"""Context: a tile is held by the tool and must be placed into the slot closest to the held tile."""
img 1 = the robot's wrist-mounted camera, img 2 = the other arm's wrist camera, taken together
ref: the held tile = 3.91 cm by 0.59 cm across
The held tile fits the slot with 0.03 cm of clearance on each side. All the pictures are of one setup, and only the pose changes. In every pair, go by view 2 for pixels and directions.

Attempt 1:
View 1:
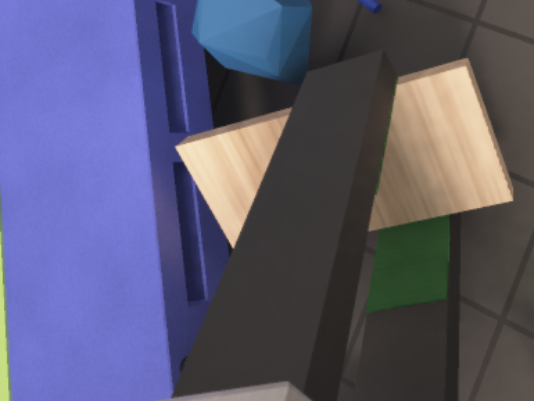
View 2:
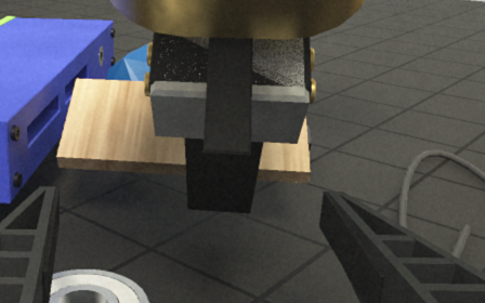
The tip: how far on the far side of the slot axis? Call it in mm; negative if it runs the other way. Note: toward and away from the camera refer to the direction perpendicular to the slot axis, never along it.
8
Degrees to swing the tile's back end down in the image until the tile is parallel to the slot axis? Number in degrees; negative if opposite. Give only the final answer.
0
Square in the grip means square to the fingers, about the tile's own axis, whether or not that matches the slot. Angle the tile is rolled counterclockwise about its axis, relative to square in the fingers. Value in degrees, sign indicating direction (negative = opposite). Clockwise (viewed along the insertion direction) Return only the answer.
-16
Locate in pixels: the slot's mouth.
[45, 118]

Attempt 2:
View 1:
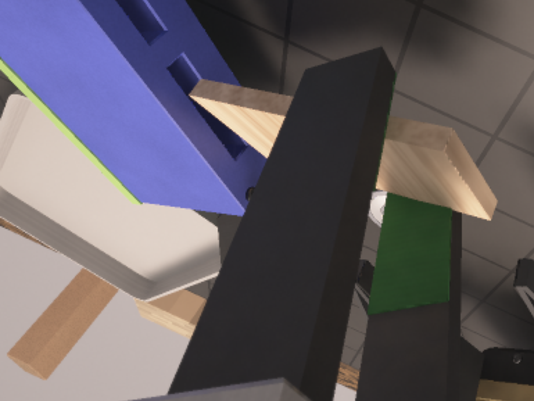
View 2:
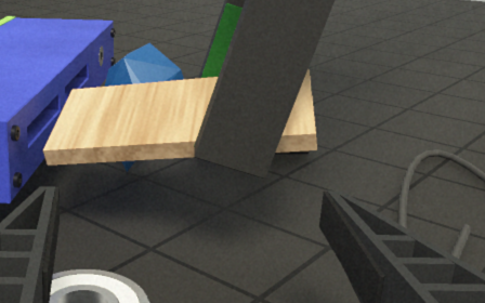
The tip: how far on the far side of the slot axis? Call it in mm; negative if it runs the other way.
-5
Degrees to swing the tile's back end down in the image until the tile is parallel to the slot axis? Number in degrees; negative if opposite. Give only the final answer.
7
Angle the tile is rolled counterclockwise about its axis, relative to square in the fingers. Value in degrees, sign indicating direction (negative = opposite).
13
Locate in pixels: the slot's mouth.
[45, 118]
